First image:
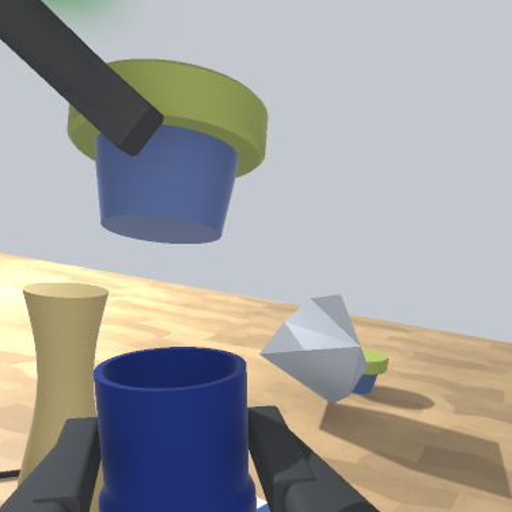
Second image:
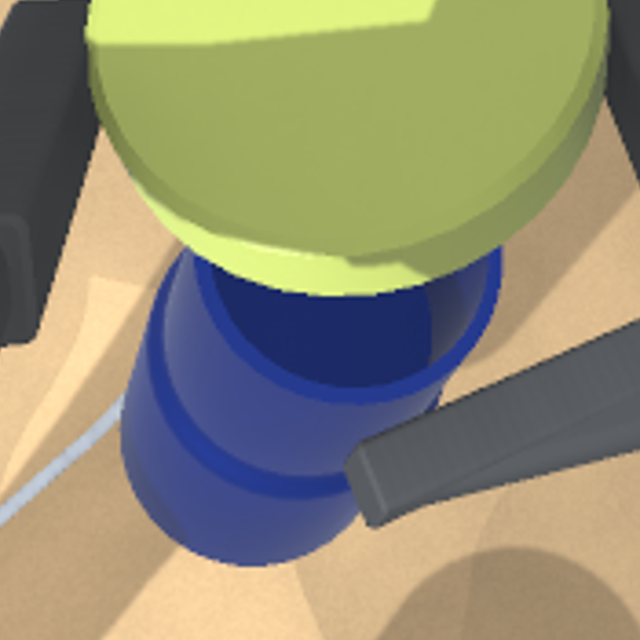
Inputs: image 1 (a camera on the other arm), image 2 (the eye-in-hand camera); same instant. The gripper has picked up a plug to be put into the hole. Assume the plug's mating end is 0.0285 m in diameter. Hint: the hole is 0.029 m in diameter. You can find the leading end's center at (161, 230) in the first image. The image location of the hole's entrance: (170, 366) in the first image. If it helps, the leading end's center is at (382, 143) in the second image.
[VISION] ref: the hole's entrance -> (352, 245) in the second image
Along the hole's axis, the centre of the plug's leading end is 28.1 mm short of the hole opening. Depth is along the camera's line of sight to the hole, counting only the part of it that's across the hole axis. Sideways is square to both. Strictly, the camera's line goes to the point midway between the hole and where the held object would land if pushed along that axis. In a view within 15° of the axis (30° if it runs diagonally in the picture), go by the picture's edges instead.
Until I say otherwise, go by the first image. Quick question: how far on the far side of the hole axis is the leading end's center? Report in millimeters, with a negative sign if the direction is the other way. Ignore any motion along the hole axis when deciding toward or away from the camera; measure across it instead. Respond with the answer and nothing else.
3.3
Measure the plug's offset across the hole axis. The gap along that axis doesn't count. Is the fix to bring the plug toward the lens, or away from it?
Toward the lens, 3.3 mm.
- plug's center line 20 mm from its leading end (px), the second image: (355, 35)
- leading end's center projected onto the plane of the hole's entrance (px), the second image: (323, 259)
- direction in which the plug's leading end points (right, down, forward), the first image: [-0.07, 1.00, -0.01]
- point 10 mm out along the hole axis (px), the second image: (372, 207)
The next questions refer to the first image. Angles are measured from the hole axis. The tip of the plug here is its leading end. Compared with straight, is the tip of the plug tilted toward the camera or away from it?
The tip is tilted 17° toward the camera.
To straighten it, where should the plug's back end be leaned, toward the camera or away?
It should be leaned toward the camera.
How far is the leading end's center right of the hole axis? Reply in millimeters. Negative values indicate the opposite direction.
-0.3
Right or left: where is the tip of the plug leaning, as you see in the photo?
left
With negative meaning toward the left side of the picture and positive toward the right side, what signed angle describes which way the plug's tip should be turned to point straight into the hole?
+8°
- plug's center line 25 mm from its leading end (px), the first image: (171, 109)
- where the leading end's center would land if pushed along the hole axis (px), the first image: (169, 362)
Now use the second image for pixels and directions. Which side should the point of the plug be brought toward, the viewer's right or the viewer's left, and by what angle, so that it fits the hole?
The viewer's left, 17°
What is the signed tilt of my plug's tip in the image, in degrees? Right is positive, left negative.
17°
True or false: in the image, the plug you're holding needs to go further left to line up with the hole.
False
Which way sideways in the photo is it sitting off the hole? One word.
left
